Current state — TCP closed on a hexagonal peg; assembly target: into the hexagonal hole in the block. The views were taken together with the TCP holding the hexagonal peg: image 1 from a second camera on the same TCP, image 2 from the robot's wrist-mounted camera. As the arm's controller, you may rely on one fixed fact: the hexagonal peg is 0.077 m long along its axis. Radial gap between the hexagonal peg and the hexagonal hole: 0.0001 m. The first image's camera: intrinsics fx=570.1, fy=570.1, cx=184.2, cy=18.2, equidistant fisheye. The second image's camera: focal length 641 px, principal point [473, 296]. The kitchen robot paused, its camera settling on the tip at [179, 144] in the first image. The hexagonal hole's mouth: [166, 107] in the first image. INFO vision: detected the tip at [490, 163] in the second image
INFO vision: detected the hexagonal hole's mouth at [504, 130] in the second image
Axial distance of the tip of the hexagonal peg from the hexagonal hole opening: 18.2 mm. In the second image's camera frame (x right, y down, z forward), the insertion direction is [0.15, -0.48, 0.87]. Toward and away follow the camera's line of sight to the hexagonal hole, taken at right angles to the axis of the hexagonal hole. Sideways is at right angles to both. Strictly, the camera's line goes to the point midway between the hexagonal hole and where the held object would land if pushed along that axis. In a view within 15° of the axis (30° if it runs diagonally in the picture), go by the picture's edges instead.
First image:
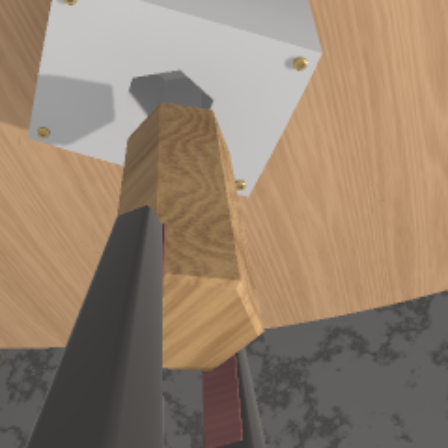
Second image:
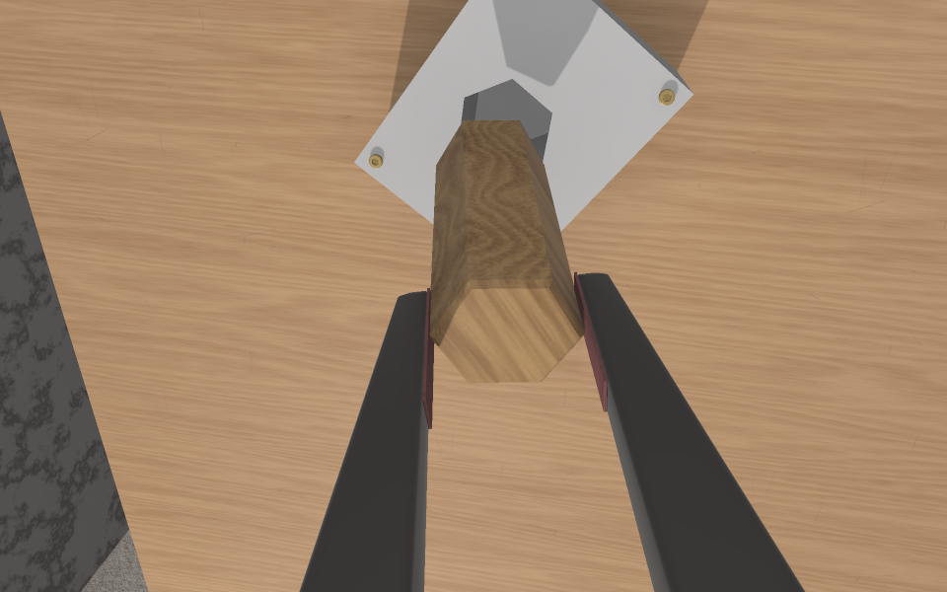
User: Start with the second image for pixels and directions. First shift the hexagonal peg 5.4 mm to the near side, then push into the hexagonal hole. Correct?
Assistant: No. Tilt the hexagonal peg's rear end 13° left and 5° to the near side, pivoting on its tip. Twist it 23° counterclockwise, as seen from its rear end. Then make that move, and push it straight in.
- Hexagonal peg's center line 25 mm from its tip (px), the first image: [180, 188]
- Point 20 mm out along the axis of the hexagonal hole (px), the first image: [161, 147]
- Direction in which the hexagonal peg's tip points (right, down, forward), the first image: [-0.02, -0.28, 0.96]
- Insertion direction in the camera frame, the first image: [0.06, -0.48, 0.87]
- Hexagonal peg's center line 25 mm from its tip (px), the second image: [494, 206]
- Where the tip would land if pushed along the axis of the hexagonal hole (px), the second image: [497, 146]
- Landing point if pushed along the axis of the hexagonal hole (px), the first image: [183, 108]
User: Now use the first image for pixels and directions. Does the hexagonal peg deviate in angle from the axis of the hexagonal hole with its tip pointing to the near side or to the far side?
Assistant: Far side
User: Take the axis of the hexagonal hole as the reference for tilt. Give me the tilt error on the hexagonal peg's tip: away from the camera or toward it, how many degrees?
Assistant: Away from the camera, 13°
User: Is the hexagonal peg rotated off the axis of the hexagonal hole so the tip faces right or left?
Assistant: Left
